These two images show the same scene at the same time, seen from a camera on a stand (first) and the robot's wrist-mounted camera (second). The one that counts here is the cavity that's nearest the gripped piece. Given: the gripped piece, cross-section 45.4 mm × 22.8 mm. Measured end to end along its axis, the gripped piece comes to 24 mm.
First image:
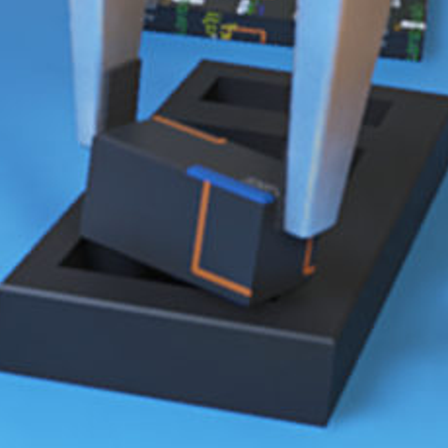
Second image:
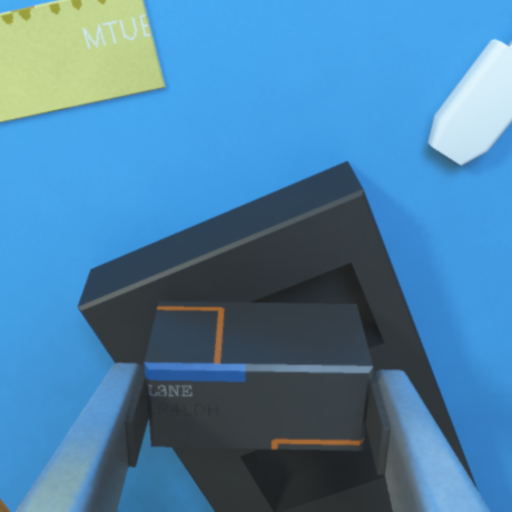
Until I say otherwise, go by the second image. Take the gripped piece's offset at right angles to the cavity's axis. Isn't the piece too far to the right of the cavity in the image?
No
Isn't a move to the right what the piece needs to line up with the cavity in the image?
Yes
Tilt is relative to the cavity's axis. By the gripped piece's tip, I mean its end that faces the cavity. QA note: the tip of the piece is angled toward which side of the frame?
Right
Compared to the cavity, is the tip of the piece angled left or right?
Right.
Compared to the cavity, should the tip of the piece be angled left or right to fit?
Left.
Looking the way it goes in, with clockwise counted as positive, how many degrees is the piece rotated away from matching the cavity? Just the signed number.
+24.2
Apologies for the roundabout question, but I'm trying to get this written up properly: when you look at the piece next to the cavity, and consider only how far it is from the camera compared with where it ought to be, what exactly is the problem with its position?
It's too close to the camera
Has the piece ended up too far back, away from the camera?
No
